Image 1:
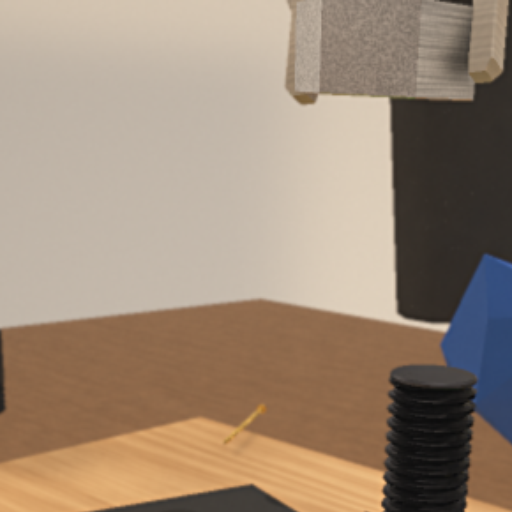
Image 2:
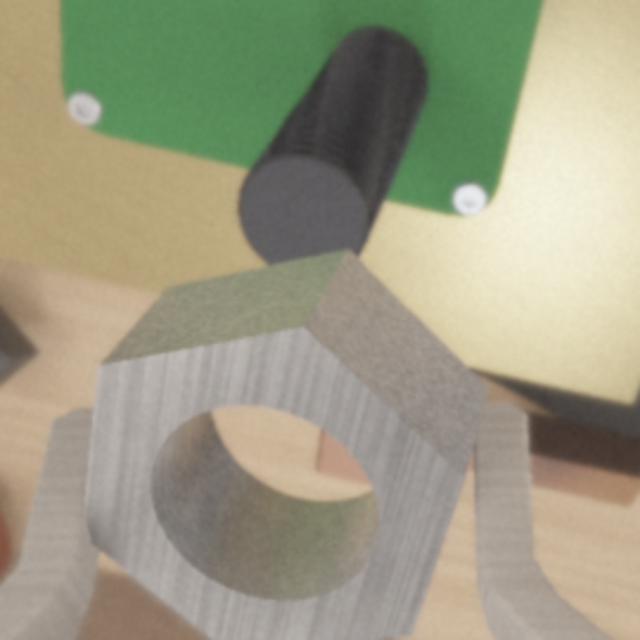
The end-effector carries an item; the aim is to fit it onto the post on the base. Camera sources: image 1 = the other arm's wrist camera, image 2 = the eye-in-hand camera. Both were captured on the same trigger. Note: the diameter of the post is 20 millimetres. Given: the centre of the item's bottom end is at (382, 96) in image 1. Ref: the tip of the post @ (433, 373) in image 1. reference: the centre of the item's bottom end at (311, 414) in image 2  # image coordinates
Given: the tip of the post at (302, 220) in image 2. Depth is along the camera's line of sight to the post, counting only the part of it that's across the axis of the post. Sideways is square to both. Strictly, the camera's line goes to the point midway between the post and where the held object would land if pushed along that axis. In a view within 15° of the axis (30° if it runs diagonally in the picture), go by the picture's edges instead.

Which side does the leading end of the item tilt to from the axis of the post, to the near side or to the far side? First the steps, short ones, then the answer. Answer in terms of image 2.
If it were straight, the item would be seen about 36° from end-on
It's seen about 33° from end-on
Its tail end leans 36 - 33 = 3° to the near side, so its leading end points to the far side
So: far side
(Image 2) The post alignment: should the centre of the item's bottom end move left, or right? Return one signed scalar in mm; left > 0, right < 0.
10.6
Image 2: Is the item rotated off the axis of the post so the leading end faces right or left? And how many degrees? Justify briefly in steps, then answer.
Leading end at (311, 414)
10 mm back along its center line: (284, 466)
If it were straight, that would be at (288, 472)
The difference has a component of 5.3 px left
At about 10.79 px/mm, that's 5.3 / 10.79 = 0.5 mm
Its tail end leans asin(0.5 / 10) = 3° that way, so its leading end points right
So: right, 3°
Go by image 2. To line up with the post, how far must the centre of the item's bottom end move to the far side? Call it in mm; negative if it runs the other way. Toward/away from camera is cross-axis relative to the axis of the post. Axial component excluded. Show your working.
Image 2: leading end at (311, 414), post at (302, 220)
Image 1: leading end at (382, 96), post at (433, 373)
Let g be the gap along the axis, d the offset away from image 2's camera, and s the offset to the right in image 2
s ≈ 10.6 mm
In image 2 it looks 16.2 mm out along the axis: 0.46 g + 0.89 d - 0.06 s = 16.2
In image 1 it looks 55.3 mm out along the axis: 0.98 g + 0.14 d + 0.16 s = 55.3
Solving: g = 56.1 mm, d = -10.1 mm
So: 10.1
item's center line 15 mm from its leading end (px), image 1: (386, 16)
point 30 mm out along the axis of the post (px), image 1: (444, 233)
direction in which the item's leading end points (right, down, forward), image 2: [0.14, -0.55, 0.83]
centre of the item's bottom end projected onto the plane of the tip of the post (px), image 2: (397, 196)
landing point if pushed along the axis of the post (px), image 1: (367, 367)
